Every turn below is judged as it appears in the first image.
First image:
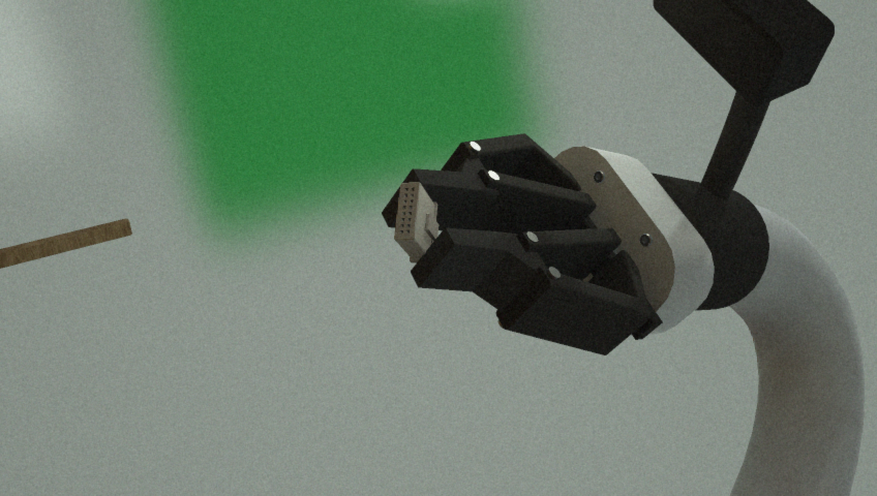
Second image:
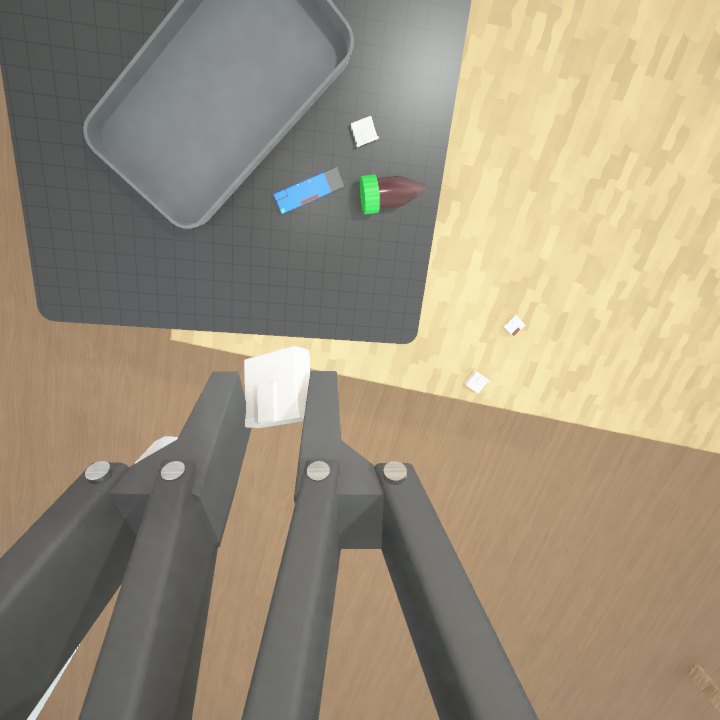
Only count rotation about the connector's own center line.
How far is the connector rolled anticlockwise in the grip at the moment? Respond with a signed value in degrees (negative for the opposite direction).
-32
